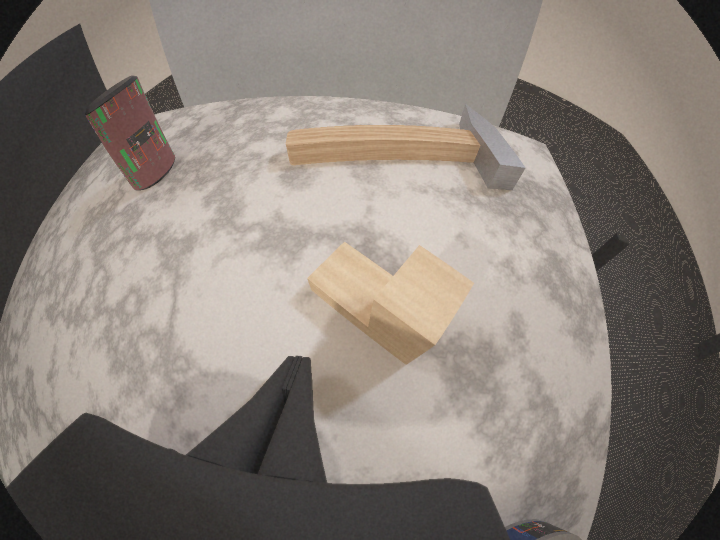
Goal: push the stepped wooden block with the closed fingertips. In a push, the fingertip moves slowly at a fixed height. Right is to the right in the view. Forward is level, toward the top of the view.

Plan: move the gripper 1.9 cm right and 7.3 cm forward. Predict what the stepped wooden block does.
It slides, and turns clockwise by about 35° (seen from above).

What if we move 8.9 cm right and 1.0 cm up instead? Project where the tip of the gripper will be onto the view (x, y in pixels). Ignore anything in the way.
(472, 362)

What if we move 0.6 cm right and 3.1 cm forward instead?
(313, 314)

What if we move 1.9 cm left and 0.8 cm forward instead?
(267, 350)

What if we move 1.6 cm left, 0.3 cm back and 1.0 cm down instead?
(276, 373)

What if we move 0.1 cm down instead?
(300, 368)

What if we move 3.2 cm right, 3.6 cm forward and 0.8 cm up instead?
(361, 301)
